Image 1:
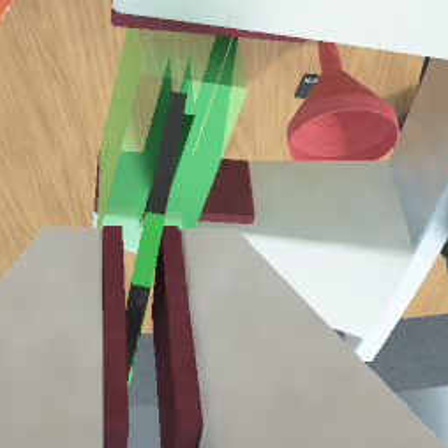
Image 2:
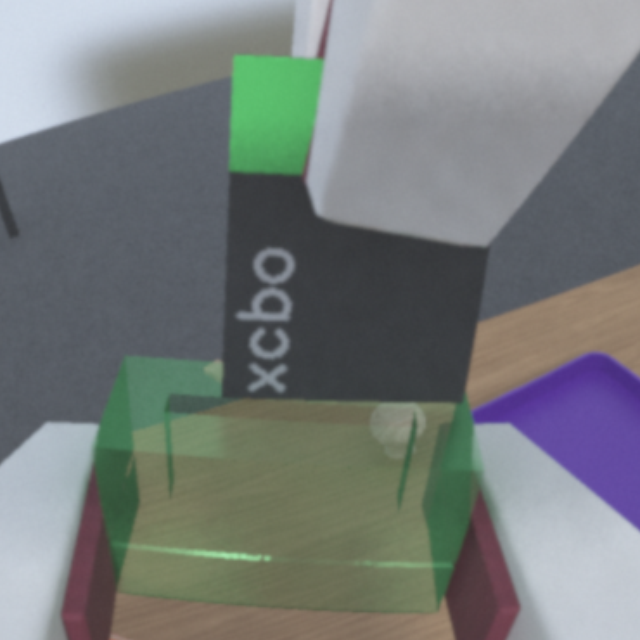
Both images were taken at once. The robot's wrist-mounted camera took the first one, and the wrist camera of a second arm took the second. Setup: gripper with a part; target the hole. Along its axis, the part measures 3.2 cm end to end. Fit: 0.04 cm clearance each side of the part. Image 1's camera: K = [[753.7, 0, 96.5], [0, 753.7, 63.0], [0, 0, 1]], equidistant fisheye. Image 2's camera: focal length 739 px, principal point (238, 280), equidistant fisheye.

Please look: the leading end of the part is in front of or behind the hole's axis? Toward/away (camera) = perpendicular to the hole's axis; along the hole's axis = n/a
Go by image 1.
in front

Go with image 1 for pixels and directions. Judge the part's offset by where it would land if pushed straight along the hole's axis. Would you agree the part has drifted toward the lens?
Yes

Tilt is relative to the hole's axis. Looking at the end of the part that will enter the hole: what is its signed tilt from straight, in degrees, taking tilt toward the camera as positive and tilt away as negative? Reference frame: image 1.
-3°

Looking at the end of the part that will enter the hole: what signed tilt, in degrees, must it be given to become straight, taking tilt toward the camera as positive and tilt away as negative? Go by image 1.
3°

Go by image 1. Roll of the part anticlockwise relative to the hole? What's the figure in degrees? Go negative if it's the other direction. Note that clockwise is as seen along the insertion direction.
5

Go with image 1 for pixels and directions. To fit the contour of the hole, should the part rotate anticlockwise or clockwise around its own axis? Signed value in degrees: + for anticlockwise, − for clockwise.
-5

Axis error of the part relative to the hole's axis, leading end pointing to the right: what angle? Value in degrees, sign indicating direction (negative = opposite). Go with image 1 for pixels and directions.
10

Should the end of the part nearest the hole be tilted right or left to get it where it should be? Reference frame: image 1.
left

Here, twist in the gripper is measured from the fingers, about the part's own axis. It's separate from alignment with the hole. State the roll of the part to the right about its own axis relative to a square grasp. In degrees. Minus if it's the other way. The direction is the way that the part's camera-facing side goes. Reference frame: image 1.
3

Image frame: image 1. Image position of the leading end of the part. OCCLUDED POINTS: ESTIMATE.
(167, 157)

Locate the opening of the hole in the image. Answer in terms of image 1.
(165, 175)

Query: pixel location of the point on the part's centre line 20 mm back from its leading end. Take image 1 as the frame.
(145, 266)

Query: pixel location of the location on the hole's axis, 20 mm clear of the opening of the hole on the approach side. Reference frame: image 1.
(169, 287)

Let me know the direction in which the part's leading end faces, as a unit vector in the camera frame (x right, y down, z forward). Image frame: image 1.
[0.20, -0.57, 0.80]

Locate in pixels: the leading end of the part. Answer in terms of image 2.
(343, 397)

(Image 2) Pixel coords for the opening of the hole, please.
(291, 411)

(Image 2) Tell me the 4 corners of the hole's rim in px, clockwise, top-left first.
(168, 393), (414, 407), (417, 427), (163, 412)

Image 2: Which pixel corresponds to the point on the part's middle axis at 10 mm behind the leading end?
(354, 303)

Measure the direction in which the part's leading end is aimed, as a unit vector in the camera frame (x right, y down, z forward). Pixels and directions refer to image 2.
[-0.04, 0.94, 0.34]

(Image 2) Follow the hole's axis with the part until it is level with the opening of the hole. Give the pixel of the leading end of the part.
(342, 408)

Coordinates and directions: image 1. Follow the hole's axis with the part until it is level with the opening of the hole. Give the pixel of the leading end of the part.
(167, 150)

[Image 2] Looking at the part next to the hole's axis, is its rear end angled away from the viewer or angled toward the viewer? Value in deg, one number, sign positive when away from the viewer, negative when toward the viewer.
10
